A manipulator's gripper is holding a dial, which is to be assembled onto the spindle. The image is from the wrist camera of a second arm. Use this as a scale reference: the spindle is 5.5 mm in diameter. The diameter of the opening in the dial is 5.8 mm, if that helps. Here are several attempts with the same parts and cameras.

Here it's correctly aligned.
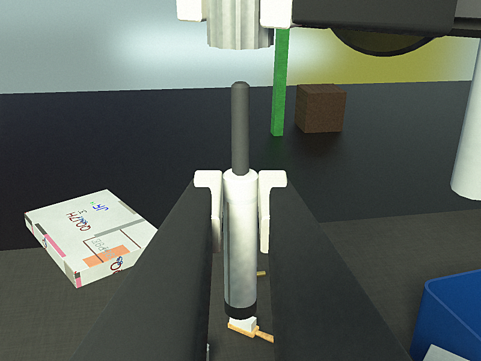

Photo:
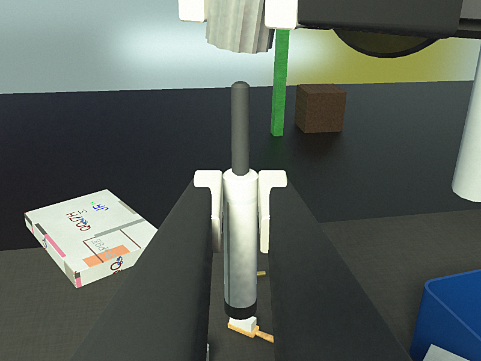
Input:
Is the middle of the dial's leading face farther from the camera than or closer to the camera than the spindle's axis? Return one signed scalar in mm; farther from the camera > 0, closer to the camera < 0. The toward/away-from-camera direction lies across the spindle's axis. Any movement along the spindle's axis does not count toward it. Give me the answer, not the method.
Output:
-1.0
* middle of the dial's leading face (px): (238, 42)

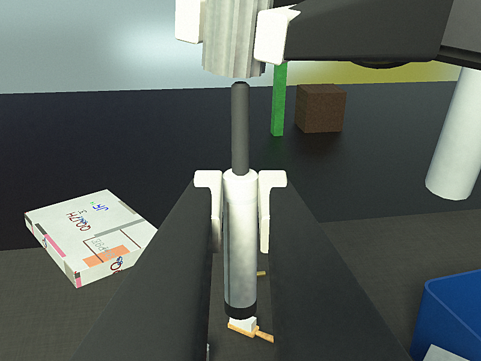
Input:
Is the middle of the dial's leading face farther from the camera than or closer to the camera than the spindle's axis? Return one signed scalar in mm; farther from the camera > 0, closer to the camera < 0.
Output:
3.3
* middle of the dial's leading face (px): (233, 68)

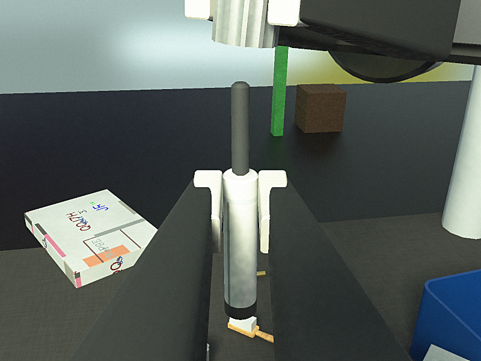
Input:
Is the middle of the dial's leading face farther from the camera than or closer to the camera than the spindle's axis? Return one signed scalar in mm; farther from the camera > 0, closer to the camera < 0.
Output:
1.1
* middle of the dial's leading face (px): (244, 43)

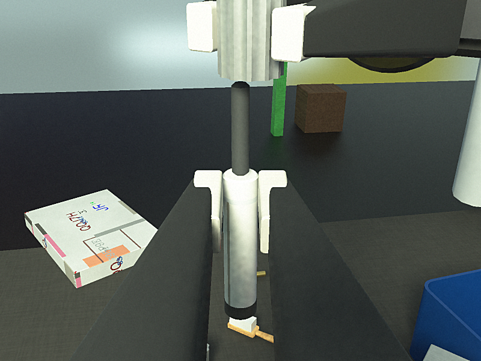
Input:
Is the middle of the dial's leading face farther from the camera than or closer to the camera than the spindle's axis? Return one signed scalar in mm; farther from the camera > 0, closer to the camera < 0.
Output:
-2.0
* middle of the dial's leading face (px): (250, 74)

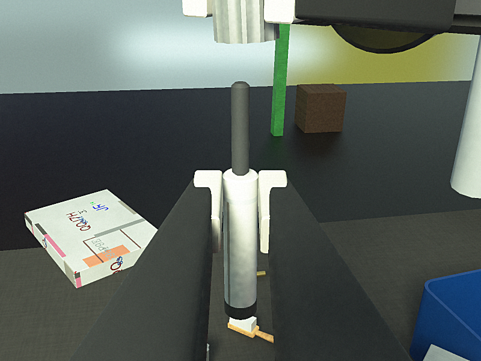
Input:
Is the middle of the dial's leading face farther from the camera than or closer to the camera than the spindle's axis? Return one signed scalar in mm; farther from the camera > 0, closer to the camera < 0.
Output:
3.2
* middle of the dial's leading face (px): (246, 39)

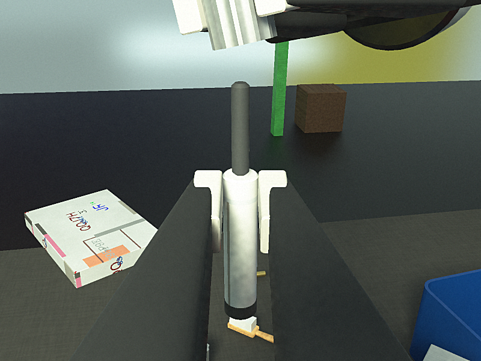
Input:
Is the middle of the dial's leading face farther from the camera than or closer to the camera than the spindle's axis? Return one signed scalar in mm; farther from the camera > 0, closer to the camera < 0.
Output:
0.5
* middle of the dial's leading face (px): (244, 43)
